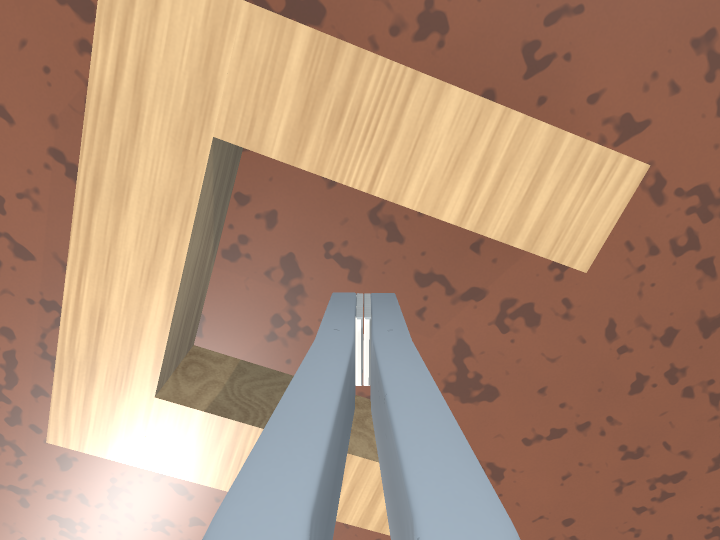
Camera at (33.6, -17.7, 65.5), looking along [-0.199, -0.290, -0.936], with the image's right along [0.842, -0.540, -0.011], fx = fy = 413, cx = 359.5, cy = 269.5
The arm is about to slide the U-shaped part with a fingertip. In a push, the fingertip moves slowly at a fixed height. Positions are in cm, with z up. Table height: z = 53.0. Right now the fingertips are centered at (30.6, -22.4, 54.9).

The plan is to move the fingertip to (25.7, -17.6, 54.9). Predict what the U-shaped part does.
It slides along with almost no turn.
